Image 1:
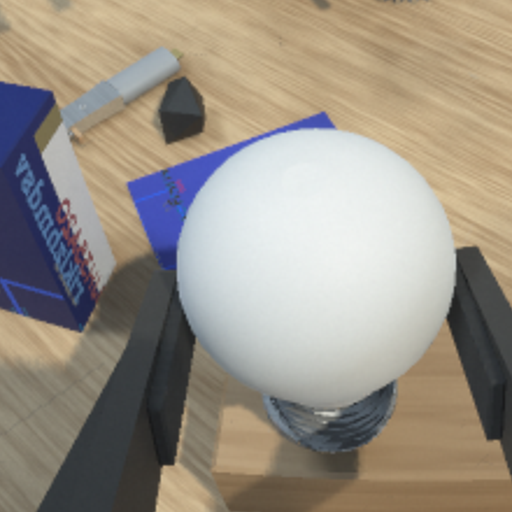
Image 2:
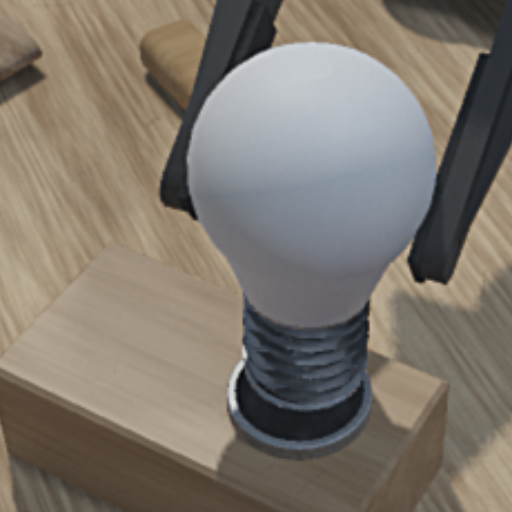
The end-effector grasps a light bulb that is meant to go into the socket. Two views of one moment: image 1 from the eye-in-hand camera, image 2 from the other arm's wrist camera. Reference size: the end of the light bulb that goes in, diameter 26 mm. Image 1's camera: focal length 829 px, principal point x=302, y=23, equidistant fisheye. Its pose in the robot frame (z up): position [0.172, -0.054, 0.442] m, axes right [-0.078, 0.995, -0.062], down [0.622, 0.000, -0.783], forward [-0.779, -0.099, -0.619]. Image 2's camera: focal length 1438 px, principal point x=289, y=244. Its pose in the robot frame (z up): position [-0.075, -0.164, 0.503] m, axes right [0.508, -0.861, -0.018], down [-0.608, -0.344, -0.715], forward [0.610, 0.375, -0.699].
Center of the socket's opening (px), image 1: x=329, y=383
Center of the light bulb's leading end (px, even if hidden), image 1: x=335, y=401
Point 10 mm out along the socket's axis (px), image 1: x=327, y=362
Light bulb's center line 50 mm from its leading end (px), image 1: x=318, y=280
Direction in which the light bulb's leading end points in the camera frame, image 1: [0.09, 0.77, 0.64]
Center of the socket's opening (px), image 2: x=299, y=389
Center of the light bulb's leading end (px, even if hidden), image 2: x=304, y=367
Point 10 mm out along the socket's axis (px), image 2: x=298, y=357
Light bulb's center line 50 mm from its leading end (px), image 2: x=310, y=186
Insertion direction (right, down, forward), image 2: [0.02, 0.72, 0.70]
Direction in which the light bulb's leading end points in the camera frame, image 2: [-0.02, 0.72, 0.69]
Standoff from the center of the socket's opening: 1.1 mm
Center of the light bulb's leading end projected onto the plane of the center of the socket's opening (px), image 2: x=304, y=370
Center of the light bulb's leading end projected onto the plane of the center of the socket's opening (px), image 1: x=335, y=403
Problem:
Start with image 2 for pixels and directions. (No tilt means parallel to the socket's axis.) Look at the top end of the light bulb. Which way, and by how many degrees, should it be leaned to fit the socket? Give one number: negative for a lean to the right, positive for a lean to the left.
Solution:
+2.0°
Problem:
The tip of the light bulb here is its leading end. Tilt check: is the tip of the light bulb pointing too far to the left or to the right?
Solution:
left
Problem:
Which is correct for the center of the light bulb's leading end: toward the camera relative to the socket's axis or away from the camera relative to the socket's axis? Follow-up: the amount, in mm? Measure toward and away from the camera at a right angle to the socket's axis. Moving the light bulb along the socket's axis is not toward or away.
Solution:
Away, 5.1 mm
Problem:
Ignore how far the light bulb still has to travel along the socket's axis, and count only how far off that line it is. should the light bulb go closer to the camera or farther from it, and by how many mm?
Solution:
closer to the camera, 5.1 mm
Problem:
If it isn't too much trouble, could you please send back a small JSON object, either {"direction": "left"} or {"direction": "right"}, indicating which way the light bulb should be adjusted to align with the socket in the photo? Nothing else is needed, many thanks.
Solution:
{"direction": "left"}
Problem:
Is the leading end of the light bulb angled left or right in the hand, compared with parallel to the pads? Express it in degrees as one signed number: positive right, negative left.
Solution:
-2.0
